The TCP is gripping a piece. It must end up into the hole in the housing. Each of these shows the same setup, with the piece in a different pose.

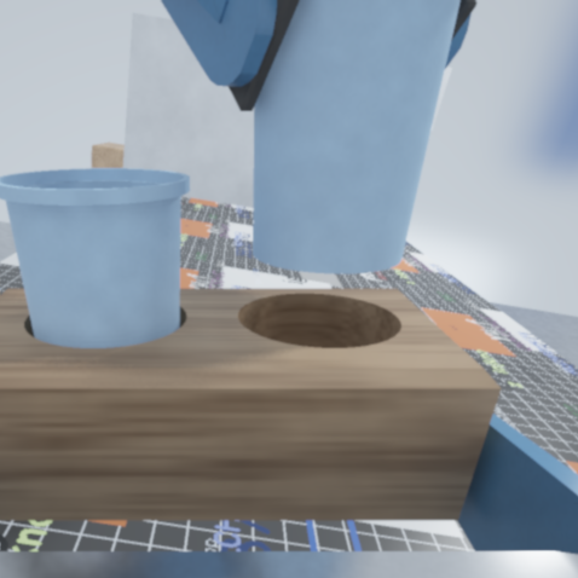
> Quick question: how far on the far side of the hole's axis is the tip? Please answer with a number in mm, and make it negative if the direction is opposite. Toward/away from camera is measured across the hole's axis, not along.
2

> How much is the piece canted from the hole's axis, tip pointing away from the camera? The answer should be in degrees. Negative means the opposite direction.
0.1

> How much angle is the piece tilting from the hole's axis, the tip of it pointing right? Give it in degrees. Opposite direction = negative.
0.2

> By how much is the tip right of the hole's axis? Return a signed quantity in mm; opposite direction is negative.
0
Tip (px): [325, 254]
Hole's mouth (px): [317, 317]

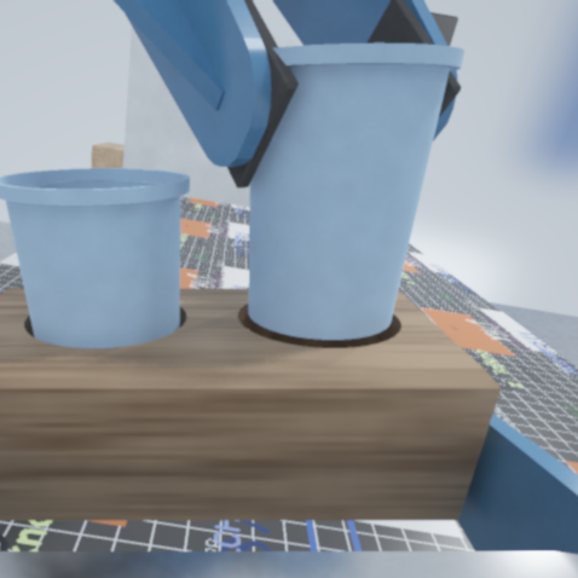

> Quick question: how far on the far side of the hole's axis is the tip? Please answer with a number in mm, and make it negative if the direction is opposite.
0

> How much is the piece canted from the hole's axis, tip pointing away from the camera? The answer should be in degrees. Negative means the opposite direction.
0.0

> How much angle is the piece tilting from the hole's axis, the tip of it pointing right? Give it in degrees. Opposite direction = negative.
0.0

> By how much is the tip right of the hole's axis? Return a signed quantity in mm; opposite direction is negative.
0
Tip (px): [318, 313]
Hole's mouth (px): [317, 317]

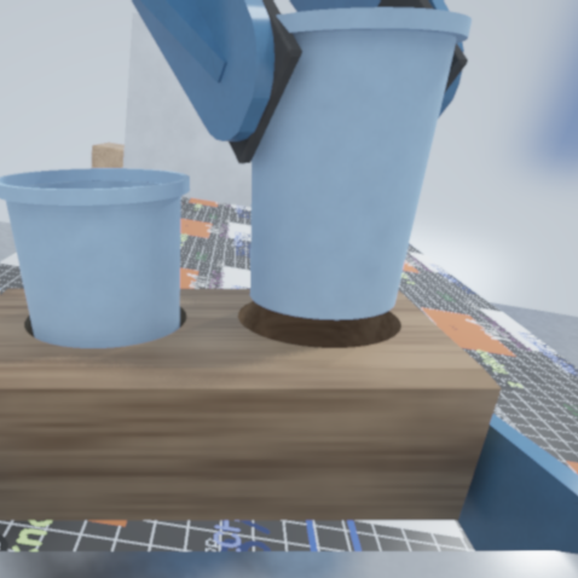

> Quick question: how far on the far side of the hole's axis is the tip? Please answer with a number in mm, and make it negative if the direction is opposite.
0

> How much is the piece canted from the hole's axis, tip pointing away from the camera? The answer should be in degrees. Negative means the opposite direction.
-0.2

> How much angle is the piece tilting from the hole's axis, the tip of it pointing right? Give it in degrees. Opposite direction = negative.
-0.1

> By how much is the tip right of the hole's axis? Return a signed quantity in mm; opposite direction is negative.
0
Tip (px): [320, 295]
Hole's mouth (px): [317, 317]

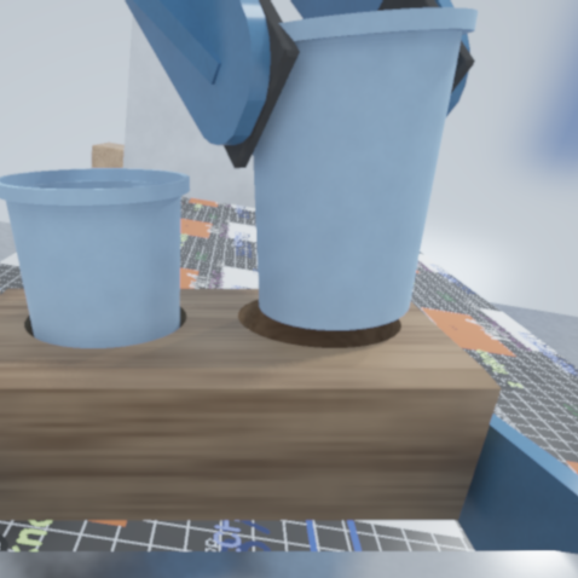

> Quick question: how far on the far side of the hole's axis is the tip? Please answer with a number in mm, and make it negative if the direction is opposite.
-2

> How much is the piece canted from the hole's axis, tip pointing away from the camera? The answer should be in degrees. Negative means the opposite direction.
2.2

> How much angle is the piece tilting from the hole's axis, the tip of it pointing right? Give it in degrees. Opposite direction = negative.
3.1

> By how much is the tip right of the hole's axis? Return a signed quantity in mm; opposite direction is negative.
2
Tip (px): [332, 302]
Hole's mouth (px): [317, 317]

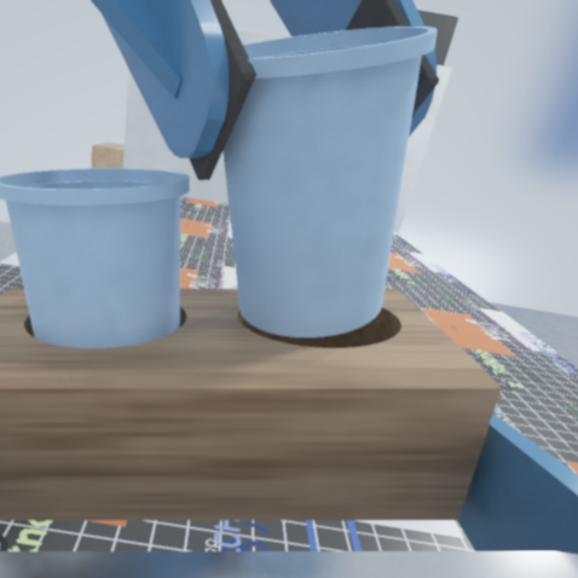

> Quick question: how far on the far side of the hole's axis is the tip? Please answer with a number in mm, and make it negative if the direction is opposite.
1

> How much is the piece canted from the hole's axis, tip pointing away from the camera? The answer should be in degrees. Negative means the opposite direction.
9.2

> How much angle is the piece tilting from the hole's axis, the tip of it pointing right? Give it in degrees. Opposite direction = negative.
4.3

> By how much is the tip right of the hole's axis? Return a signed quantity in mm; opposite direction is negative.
-2
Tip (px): [309, 302]
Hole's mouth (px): [317, 317]

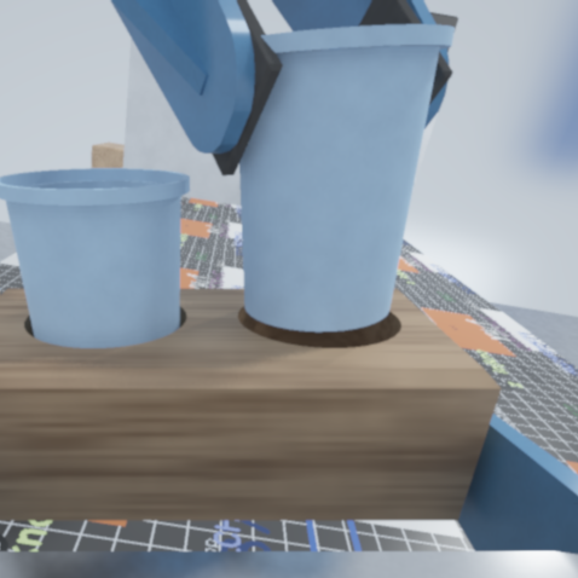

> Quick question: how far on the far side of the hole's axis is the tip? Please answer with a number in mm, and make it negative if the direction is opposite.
-1

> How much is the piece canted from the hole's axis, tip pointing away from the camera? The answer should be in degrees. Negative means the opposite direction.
1.8

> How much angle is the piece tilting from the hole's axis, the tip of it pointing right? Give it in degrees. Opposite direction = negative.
2.1

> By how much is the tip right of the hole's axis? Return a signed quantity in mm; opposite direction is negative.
-1
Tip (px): [315, 304]
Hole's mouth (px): [317, 317]

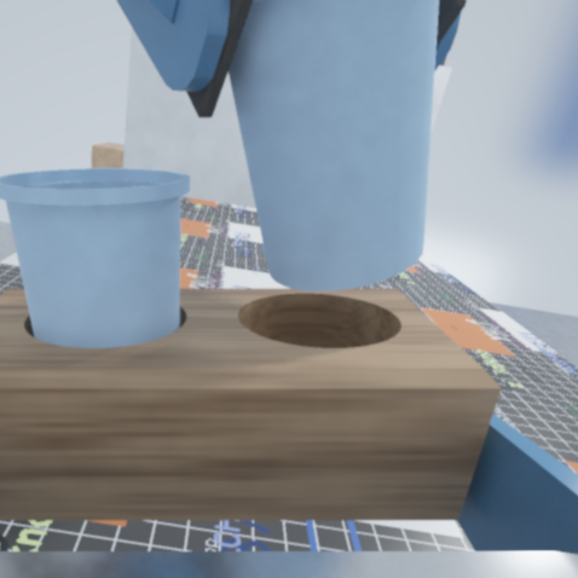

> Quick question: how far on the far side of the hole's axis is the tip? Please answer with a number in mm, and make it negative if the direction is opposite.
0

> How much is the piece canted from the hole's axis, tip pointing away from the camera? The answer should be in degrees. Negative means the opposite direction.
9.7

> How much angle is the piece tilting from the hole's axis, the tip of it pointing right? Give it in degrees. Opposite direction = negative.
11.3

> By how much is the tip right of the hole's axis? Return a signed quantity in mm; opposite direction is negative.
3
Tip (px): [342, 256]
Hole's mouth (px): [317, 317]
